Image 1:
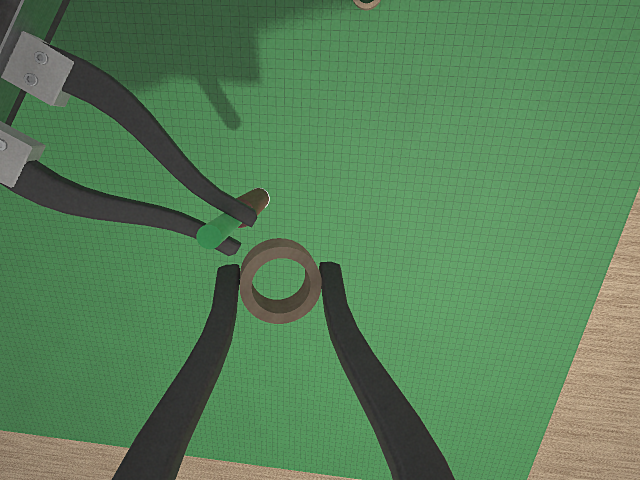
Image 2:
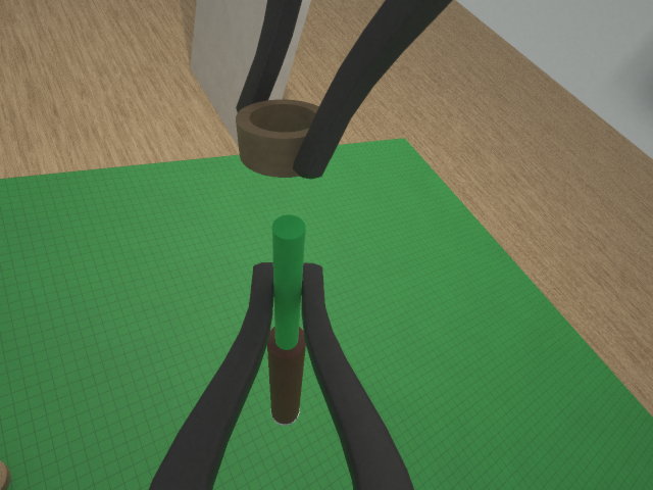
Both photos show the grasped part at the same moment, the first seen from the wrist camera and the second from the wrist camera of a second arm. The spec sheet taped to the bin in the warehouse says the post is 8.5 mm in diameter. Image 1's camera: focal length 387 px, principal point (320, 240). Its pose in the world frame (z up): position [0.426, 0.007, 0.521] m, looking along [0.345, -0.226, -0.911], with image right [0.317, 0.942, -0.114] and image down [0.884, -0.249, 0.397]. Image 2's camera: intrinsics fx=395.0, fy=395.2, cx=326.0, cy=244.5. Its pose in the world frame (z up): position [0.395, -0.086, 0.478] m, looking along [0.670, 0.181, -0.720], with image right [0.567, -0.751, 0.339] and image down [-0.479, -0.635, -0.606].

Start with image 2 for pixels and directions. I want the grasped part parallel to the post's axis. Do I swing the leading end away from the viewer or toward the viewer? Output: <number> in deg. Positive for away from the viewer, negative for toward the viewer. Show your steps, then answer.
Leading end at (284, 154)
10 mm back along its center line: (284, 121)
If it were straight, that would be at (285, 124)
The difference has a component of 3.3 px away from the viewer
At about 2.08 px/mm, that's 3.3 / 2.08 = 1.6 mm
Its rear end leans asin(1.6 / 10) = 9° that way, so its leading end points toward the viewer
Answer: 9
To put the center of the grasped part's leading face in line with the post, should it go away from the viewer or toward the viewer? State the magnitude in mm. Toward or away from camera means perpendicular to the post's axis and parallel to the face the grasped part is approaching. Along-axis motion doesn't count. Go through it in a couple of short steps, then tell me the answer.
Image 2: leading end at (284, 154), post at (289, 226)
Image 1: leading end at (278, 274), post at (209, 237)
Let g be the gap along the axis, d the offset away from image 2's camera, and s the offset to the right in image 2
s ≈ -1.3 mm
In image 2 it looks 20.8 mm out along the axis: 0.68 g + 0.73 d + 0.01 s = 20.8
In image 1 it looks 24.2 mm across the axis (down is positive): 0.93 d + 0.36 s = 24.2
Solving: g = 2.1 mm, d = 26.5 mm
Answer: Toward, 26.5 mm
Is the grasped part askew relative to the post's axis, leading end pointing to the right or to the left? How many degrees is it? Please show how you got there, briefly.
Leading end at (284, 154)
10 mm back along its center line: (284, 121)
If it were straight, that would be at (285, 124)
The difference has a component of 1.1 px to the left
At about 3.69 px/mm, that's 1.1 / 3.69 = 0.3 mm
Its rear end leans asin(0.3 / 10) = 2° that way, so its leading end points to the right
Answer: Right, 2°
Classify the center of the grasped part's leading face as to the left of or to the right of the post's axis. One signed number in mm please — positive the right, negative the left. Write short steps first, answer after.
Leading end at (284, 154), post at (289, 226)
Gap along the axis ≈ 2.1 mm
Pushed straight on, it lands at (284, 160)
Its miss has a component of 5.0 px to the left
Scale that way ≈ 3.68 px/mm
Offset = 5.0 / 3.68 = 1.4 mm
Answer: -1.4
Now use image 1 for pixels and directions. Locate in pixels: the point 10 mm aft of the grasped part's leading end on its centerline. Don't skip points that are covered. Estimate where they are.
(281, 284)
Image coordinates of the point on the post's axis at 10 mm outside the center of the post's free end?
(201, 243)
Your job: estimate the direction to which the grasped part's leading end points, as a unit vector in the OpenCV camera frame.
[-0.19, -0.25, 0.95]
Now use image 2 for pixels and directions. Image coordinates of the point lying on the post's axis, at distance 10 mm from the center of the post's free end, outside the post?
(289, 197)
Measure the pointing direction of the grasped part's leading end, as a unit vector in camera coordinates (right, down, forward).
[-0.05, 0.76, 0.65]
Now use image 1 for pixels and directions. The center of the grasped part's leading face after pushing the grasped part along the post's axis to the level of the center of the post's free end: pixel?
(278, 272)
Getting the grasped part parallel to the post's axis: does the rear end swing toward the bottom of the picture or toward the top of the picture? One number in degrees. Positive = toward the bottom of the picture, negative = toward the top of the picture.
-3
